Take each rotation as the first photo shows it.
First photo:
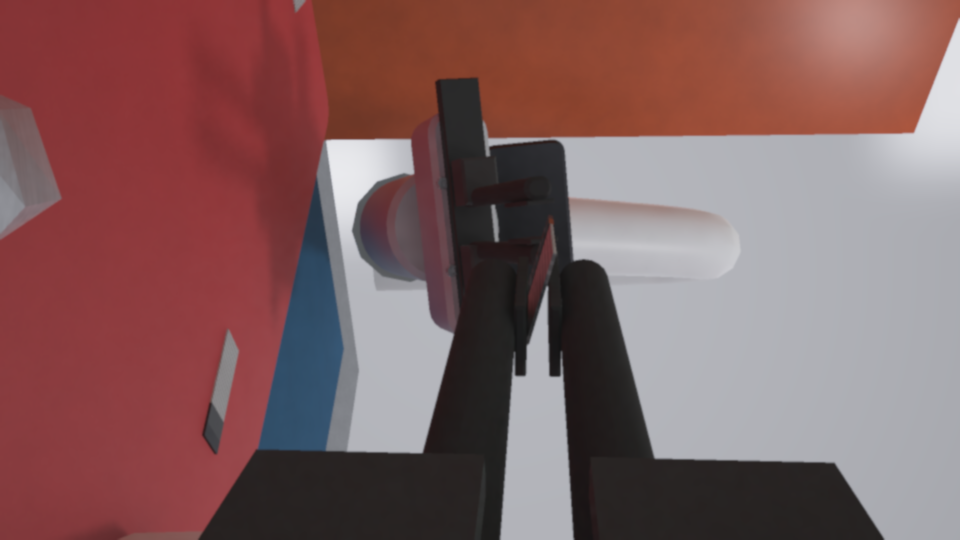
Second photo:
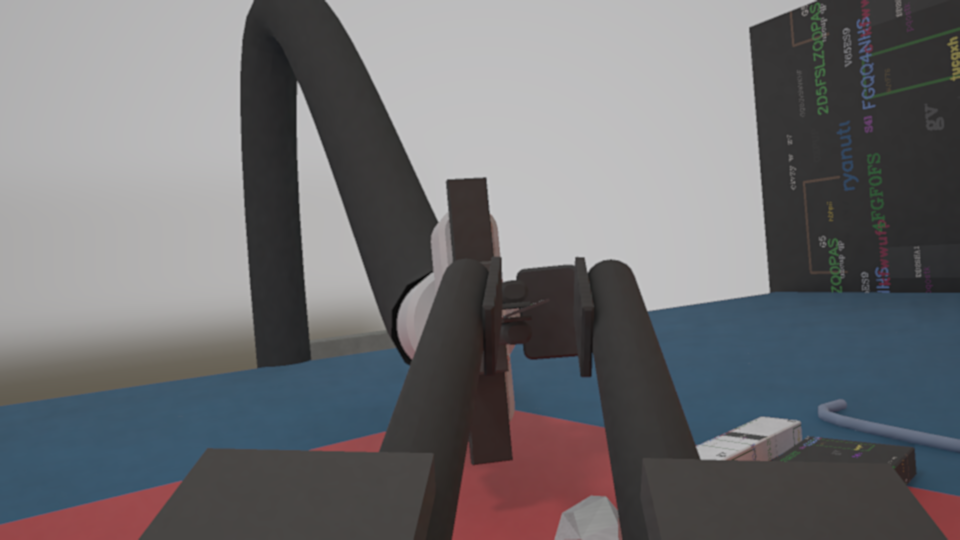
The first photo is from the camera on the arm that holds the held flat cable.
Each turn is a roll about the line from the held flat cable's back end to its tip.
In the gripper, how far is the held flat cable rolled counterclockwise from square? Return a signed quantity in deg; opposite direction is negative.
-16
